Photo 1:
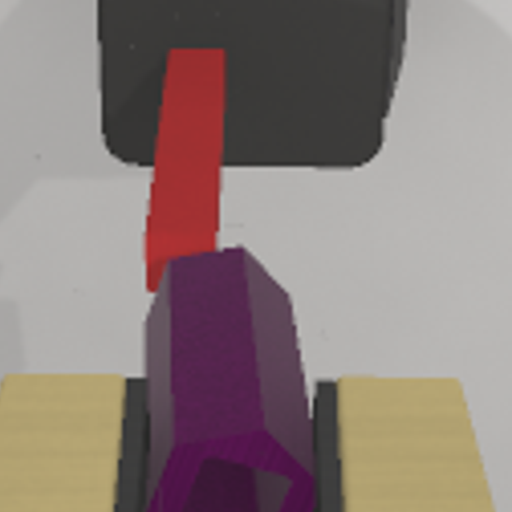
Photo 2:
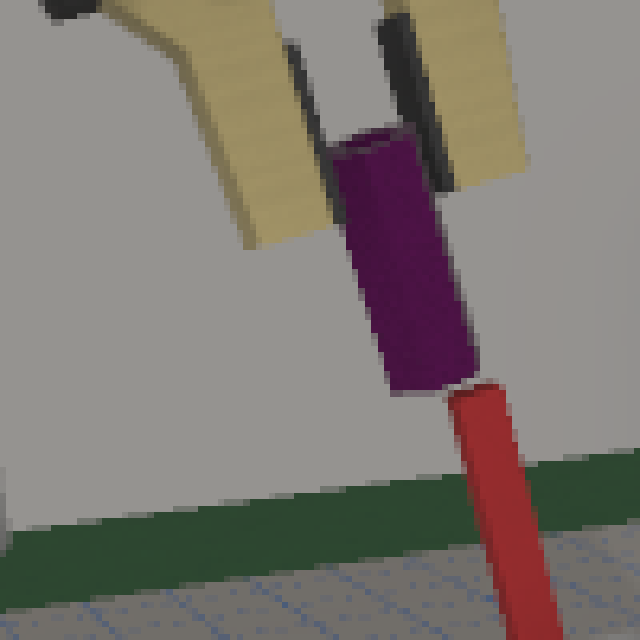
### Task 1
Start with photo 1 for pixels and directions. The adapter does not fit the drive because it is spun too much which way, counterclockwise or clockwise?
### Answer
clockwise

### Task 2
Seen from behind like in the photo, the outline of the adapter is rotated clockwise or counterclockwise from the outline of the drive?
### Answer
clockwise

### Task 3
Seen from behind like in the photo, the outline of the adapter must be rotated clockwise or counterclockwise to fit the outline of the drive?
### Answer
counterclockwise

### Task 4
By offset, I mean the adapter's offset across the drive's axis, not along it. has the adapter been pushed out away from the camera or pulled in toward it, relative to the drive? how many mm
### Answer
pushed out away from the camera, 2.9 mm

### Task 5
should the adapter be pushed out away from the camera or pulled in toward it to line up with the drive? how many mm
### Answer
pulled in toward the camera, 2.9 mm

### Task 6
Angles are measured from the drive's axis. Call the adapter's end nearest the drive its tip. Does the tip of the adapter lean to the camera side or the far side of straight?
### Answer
It leans to the far side, by 7°.

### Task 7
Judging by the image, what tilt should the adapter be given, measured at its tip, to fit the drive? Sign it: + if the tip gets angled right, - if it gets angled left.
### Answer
3°

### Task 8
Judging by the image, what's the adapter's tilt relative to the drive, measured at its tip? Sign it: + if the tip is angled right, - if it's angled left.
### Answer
-3°

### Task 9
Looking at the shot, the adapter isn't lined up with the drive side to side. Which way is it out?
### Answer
Right
